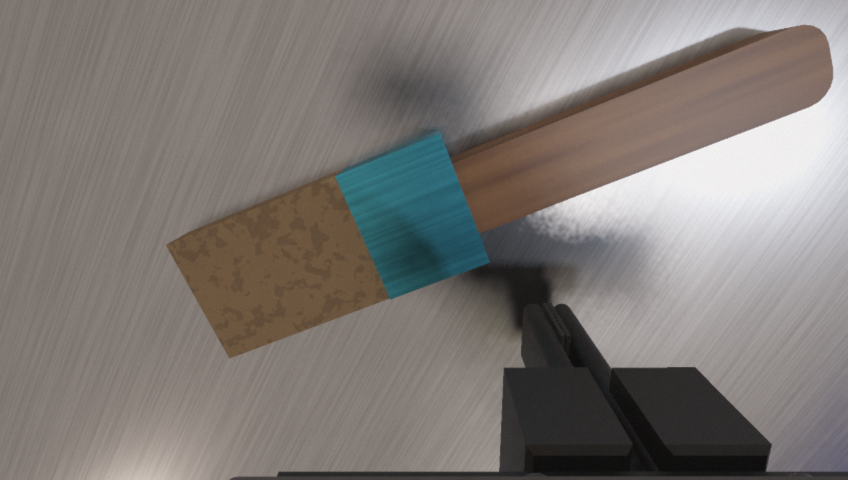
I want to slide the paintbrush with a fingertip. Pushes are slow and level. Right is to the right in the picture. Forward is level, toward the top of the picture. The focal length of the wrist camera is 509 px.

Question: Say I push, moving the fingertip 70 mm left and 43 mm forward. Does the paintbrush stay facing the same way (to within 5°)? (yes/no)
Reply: no

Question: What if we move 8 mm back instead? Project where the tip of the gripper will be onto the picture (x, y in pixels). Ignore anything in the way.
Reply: (543, 361)

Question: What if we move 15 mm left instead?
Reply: (487, 331)

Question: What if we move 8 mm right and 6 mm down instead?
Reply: (570, 322)
